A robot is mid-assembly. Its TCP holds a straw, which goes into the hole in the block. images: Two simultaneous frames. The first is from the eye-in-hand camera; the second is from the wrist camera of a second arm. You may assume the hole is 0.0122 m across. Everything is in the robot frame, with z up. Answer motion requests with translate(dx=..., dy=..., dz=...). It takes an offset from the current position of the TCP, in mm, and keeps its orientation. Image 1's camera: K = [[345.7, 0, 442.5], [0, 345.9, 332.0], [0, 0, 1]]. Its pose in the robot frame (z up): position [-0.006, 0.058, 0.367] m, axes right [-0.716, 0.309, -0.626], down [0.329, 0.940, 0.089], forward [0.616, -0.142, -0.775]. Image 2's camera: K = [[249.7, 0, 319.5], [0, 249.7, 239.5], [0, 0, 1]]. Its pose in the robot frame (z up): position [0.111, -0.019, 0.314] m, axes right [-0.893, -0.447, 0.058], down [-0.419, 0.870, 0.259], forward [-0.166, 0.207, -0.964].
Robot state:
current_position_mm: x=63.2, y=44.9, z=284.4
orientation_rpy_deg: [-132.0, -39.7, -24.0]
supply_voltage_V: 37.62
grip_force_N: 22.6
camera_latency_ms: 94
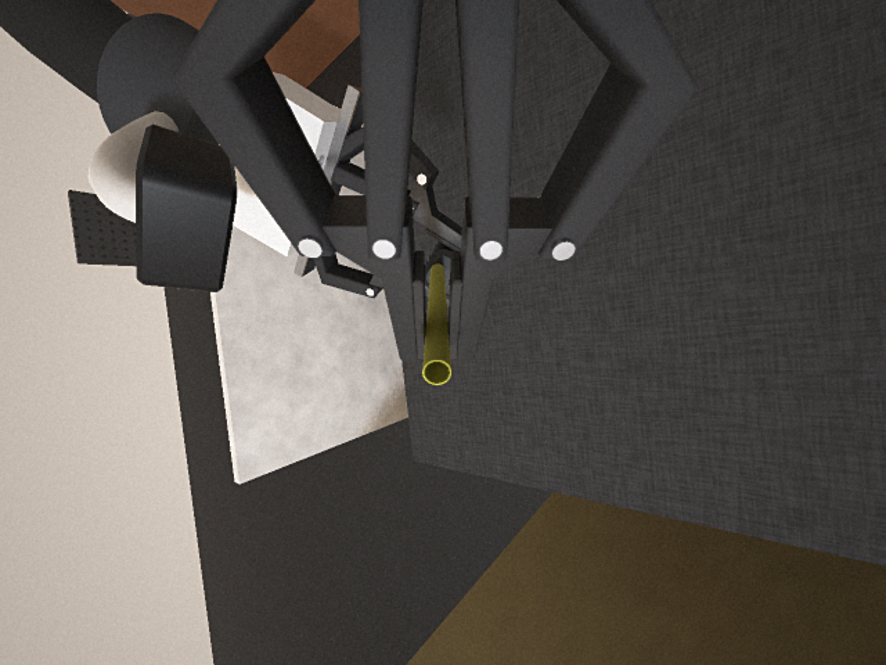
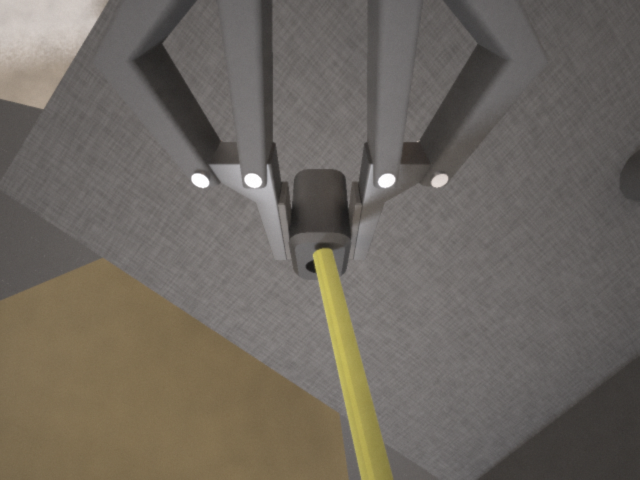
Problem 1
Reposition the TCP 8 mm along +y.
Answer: translate(dx=0.0, dy=8.0, dz=0.0)

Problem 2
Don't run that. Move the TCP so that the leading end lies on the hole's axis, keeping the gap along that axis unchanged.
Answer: translate(dx=-4.5, dy=9.5, dz=-8.9)
